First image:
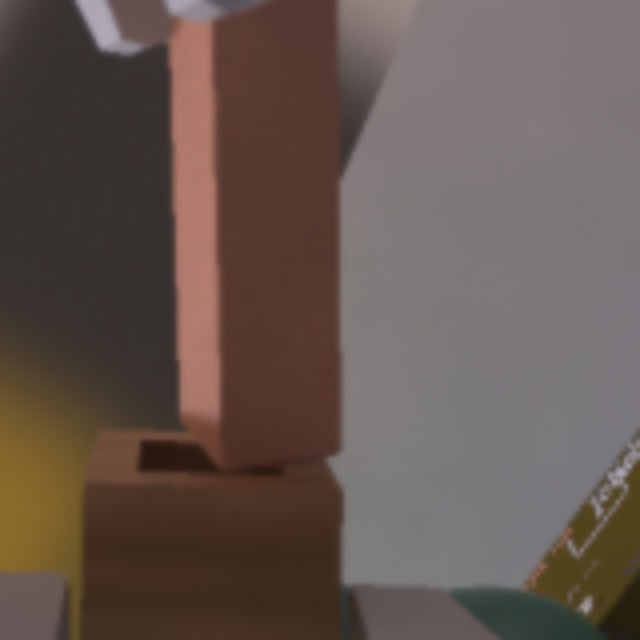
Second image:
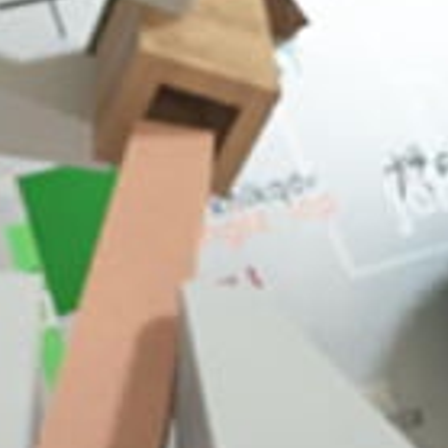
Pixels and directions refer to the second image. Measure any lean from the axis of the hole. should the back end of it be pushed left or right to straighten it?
right
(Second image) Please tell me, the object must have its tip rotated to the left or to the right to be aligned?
To the left.
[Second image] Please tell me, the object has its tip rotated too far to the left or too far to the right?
Too far to the right.
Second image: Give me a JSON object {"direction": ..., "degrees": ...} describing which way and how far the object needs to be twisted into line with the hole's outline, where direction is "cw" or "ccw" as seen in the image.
{"direction": "cw", "degrees": 18}
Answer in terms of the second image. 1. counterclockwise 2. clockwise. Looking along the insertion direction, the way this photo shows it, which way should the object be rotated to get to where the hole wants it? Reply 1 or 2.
2
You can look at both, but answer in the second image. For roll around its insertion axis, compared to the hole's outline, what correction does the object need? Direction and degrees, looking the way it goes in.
Clockwise 18°
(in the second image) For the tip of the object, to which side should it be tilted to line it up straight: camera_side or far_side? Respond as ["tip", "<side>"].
["tip", "camera_side"]
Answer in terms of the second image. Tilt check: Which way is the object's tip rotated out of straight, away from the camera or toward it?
The tip is rotated 7° away from the camera.
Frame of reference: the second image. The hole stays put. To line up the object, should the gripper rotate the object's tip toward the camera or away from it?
Rotate the tip 7° toward the camera.
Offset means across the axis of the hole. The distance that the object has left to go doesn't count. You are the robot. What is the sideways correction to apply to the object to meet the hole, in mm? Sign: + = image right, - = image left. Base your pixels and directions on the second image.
+2 mm
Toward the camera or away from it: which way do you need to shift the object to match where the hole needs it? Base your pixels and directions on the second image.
Toward
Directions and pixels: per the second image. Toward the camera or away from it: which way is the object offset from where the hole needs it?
Away
